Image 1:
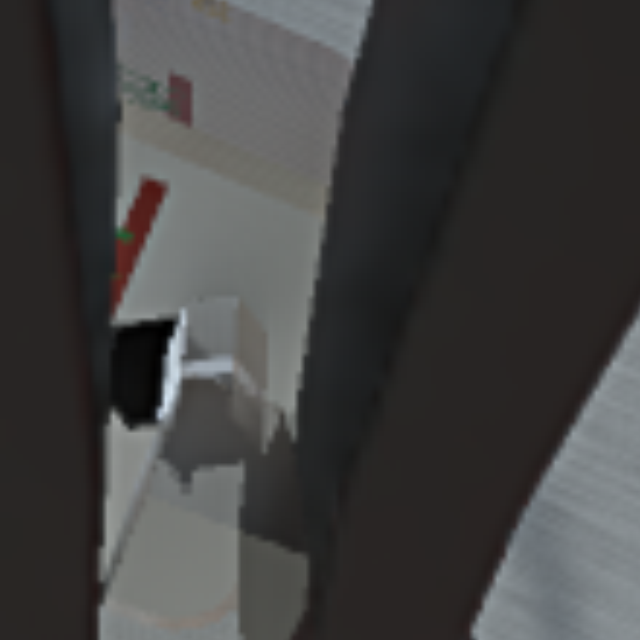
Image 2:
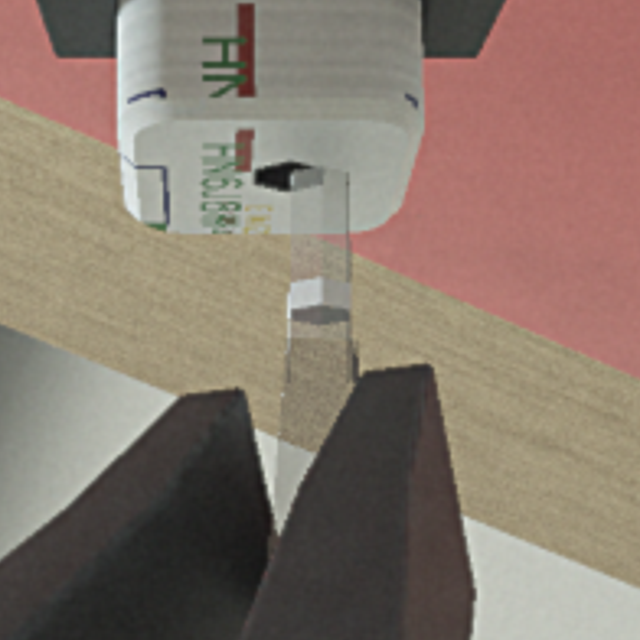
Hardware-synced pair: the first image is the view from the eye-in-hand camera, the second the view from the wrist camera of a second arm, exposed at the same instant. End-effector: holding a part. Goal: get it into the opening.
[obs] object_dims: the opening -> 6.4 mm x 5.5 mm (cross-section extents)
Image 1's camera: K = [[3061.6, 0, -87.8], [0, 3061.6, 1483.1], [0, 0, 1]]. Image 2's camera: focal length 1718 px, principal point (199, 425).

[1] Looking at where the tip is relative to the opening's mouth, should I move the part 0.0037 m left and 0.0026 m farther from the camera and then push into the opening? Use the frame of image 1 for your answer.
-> Yes. It's already straight, so go ahead.
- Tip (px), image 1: (218, 340)
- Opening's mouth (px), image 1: (152, 373)
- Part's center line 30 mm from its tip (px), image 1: (201, 554)
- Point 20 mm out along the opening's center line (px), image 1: (143, 511)
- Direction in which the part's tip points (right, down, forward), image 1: [0.10, -0.64, 0.77]
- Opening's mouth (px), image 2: (288, 177)
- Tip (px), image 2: (319, 178)
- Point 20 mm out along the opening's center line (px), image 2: (291, 394)
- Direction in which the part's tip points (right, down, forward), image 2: [0.02, -0.97, 0.26]
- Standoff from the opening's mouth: 0.0017 m
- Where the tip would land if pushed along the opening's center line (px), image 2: (319, 159)
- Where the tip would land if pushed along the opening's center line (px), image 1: (218, 329)
